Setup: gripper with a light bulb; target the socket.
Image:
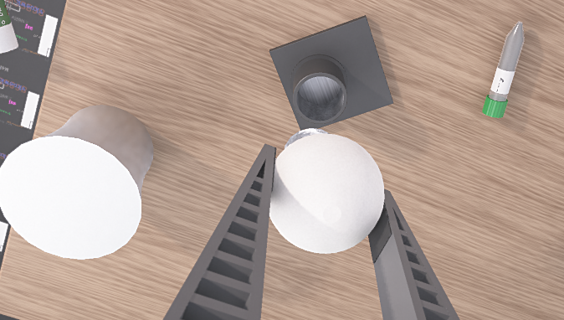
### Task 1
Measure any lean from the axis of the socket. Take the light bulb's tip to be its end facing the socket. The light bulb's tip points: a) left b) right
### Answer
a
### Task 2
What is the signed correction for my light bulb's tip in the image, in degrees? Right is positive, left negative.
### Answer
5°
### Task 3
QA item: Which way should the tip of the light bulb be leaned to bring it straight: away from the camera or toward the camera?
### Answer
The tip should be leaned 11° toward the camera.
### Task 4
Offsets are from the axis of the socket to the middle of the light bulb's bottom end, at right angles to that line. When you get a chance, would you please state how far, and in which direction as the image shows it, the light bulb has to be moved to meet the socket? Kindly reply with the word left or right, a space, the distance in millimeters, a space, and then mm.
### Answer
right 6.3 mm
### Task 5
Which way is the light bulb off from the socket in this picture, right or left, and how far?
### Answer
Left, 6.3 mm
